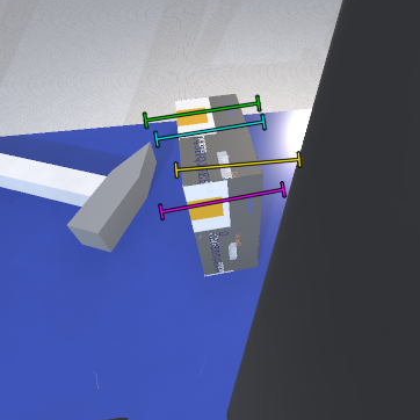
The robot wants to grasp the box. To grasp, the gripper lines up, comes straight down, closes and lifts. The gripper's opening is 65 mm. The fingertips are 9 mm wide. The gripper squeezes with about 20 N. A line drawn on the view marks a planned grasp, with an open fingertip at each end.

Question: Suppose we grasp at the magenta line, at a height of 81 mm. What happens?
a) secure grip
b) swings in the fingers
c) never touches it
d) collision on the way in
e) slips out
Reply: a
